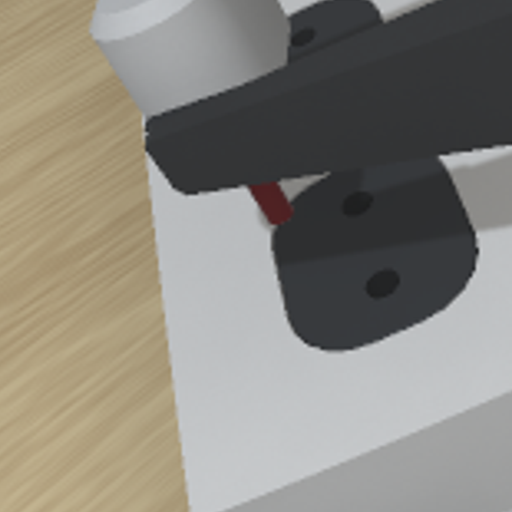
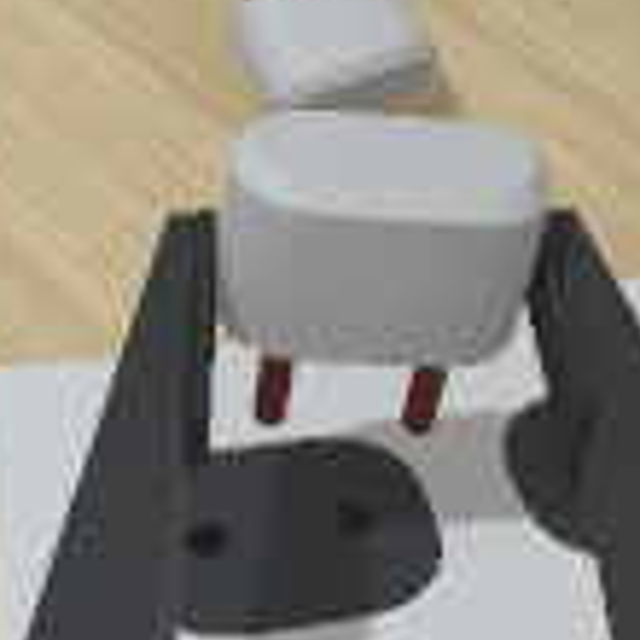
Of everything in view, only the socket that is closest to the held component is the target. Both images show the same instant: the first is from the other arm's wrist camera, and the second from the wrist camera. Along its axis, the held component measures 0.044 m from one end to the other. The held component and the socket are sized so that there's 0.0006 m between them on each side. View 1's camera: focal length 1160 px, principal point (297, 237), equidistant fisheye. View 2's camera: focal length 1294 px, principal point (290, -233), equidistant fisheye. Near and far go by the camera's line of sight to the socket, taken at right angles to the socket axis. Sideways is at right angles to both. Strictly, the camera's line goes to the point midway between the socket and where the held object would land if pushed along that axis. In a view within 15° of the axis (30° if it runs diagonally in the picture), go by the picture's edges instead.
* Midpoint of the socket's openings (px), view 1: (369, 242)
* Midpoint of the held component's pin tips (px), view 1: (286, 178)
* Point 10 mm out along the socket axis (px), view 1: (345, 200)
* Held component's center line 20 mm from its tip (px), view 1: (229, 81)
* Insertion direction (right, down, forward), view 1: [0.41, 0.63, 0.66]
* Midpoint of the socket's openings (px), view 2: (281, 530)
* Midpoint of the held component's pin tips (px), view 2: (342, 422)
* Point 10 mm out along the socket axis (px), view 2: (282, 482)
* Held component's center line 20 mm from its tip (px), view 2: (366, 310)
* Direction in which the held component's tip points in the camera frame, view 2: [-0.11, 0.95, 0.30]
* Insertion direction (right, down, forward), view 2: [-0.01, 0.95, 0.32]
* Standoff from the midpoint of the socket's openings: 11.1 mm
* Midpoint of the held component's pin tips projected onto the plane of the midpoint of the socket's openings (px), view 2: (339, 476)
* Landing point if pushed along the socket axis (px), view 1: (314, 223)
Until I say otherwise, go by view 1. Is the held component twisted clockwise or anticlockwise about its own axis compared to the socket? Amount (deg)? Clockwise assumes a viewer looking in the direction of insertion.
Clockwise, 12°
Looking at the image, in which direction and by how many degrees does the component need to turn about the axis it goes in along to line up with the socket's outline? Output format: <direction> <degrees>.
counterclockwise 12
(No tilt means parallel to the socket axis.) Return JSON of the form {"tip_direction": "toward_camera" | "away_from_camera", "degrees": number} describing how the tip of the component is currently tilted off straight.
{"tip_direction": "toward_camera", "degrees": 6}
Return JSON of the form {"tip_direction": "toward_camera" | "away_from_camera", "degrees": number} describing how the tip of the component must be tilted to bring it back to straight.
{"tip_direction": "away_from_camera", "degrees": 6}
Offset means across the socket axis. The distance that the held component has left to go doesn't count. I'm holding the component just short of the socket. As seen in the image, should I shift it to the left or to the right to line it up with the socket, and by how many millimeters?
To the right, 5.9 mm
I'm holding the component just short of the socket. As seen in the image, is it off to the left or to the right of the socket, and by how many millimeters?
To the left, 5.9 mm
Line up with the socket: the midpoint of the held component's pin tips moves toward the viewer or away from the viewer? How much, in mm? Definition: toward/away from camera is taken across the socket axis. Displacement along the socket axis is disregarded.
Toward, 10.7 mm
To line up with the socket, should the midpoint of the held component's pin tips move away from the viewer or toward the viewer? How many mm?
Toward, 10.7 mm
